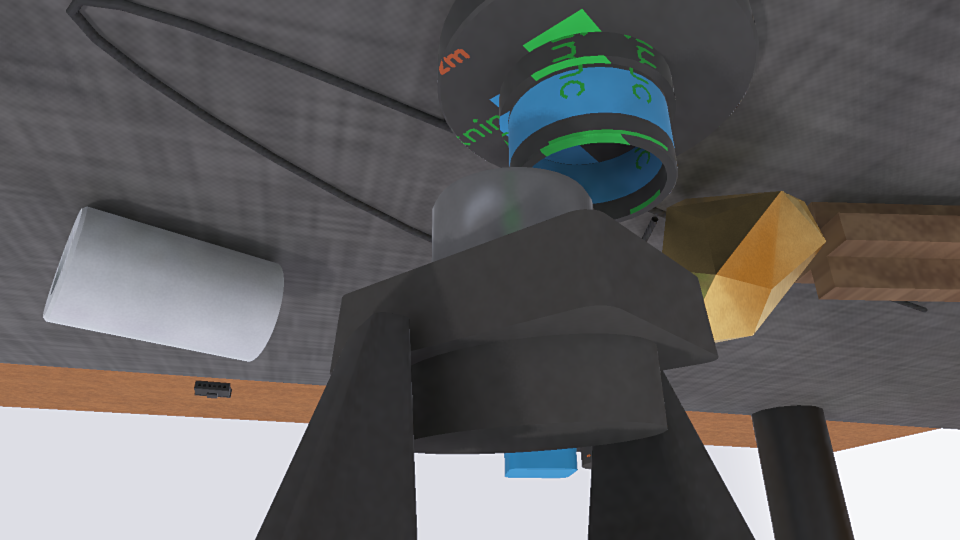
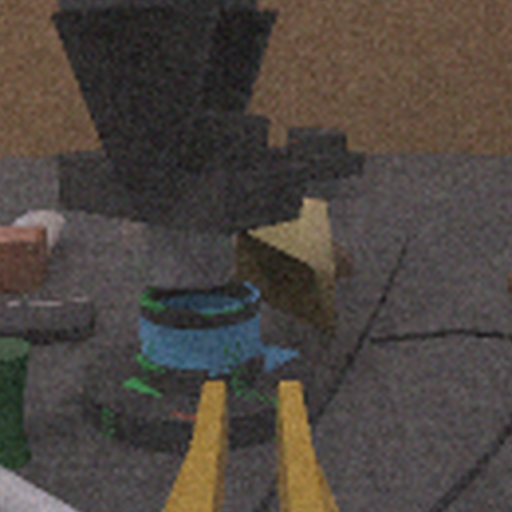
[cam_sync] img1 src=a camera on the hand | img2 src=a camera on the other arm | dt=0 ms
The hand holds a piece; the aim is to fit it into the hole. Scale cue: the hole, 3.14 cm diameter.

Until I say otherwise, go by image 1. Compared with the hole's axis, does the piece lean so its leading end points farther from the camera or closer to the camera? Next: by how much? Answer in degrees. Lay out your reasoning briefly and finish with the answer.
If it were straight, the piece would be seen about 58° from end-on
It's seen about 62° from end-on
Its back end leans 62 - 58 = 4° farther from the camera, so its leading end points closer to the camera
Final answer: 4° closer

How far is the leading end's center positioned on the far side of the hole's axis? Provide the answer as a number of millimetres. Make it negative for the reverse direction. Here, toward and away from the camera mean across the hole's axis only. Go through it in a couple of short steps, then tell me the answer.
Image 1: leading end at x=511, y=207, hole at x=592, y=187
Image 2: leading end at x=177, y=274, hole at x=199, y=292
Let g be the gap along the axis, d the offset away from image 1's camera, and s the offset to the right in image 1
s ≈ -16.7 mm
In image 1 it looks 2.0 mm out along the axis: 0.84 g + 0.54 d + 0.04 s = 2.0
In image 2 it looks -5.9 mm across the axis (right is positive): 0.94 d - 0.35 s = -5.9
Solving: g = 11.2 mm, d = -12.5 mm
Final answer: -12.5

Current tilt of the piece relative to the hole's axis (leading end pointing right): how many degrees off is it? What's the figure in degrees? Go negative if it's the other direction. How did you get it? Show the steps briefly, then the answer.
Leading end at x=511, y=207
30 mm back along its center line: x=518, y=357
If it were straight, that would be at x=516, y=354
The difference has a component of 1.0 px right
At about 5.69 px/mm, that's 1.0 / 5.69 = 0.2 mm
Its back end leans asin(0.2 / 30) = 0° that way
Final answer: 0
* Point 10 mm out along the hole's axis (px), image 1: x=596, y=227
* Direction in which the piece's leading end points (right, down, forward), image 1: [-0.02, -0.92, 0.38]
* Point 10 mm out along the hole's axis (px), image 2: x=198, y=260
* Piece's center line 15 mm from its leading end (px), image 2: x=179, y=220
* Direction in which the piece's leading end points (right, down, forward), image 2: [-0.05, 0.95, 0.30]
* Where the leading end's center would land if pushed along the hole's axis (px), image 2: x=178, y=313
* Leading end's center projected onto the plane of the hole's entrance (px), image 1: x=510, y=160

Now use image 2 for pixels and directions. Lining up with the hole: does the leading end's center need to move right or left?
Right

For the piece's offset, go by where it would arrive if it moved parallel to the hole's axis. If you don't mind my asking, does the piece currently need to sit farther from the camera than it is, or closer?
farther
